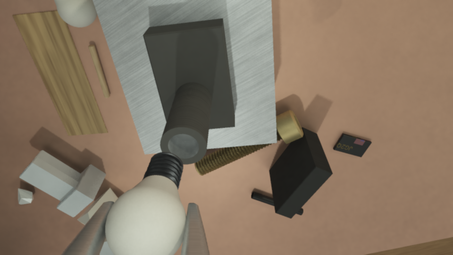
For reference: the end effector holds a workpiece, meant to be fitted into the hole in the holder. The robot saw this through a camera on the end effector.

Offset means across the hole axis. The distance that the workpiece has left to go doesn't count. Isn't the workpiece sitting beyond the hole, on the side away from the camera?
No
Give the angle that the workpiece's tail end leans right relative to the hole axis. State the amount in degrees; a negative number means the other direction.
-2
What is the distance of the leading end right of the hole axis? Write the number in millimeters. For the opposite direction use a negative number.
-6
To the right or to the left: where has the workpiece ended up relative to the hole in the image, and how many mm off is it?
To the left, 6 mm
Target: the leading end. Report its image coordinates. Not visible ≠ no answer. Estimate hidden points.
(167, 164)
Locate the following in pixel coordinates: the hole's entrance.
(183, 146)
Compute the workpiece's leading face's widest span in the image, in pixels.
32 px
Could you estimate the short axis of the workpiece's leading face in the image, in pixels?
23 px
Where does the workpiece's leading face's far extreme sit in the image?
(164, 175)
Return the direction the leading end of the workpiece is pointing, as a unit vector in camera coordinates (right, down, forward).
[0.06, -0.55, 0.83]
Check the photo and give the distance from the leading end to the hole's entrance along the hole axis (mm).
23 mm
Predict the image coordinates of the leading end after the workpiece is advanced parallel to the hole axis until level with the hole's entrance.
(174, 136)
